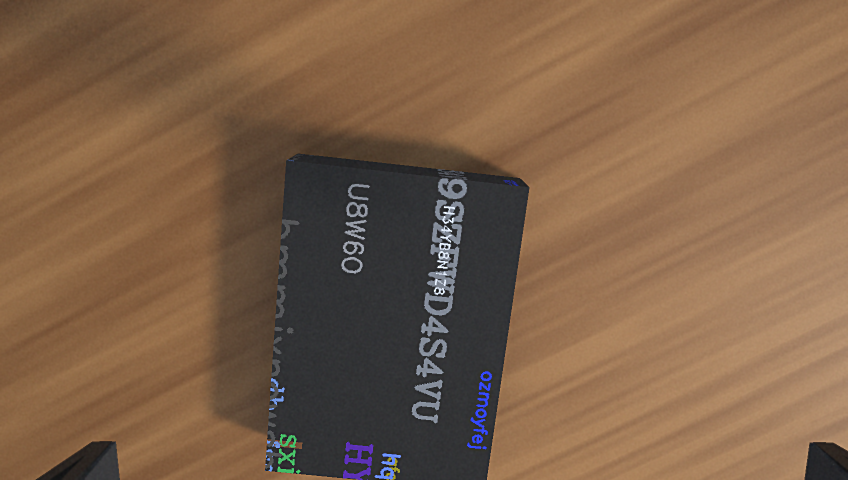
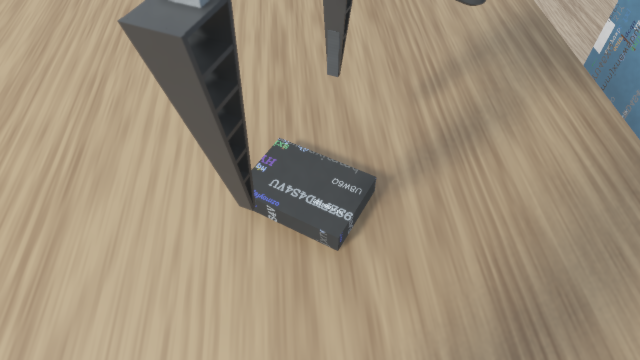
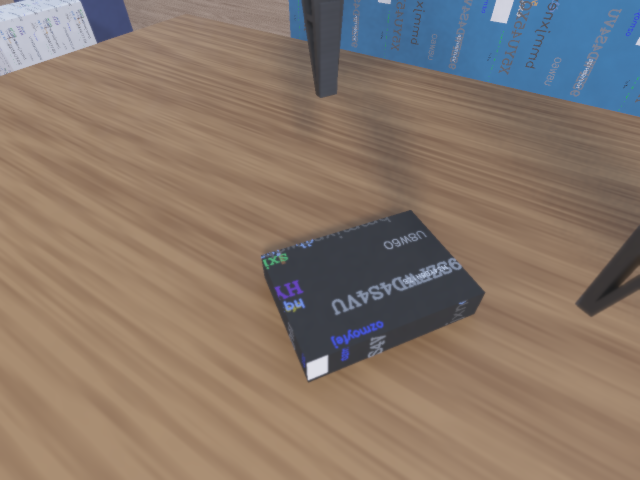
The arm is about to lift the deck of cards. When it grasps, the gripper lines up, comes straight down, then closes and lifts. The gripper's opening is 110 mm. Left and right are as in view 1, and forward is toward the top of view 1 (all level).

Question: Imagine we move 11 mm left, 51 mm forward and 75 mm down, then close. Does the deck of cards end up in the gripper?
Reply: No

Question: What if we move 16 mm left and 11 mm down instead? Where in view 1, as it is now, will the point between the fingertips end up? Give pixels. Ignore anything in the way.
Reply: [366, 428]

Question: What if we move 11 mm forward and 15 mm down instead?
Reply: [458, 364]

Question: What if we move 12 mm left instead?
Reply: [386, 463]

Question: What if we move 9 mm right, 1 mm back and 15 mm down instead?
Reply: [507, 422]

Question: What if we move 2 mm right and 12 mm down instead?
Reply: [468, 427]

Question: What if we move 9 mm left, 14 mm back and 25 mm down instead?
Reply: [408, 463]
